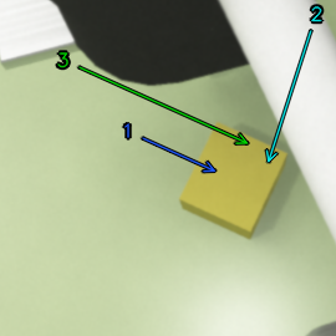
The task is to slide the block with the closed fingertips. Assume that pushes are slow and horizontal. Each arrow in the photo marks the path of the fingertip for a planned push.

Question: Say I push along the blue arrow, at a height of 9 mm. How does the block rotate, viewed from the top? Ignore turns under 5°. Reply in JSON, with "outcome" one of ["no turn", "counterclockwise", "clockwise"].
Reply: {"outcome": "no turn"}
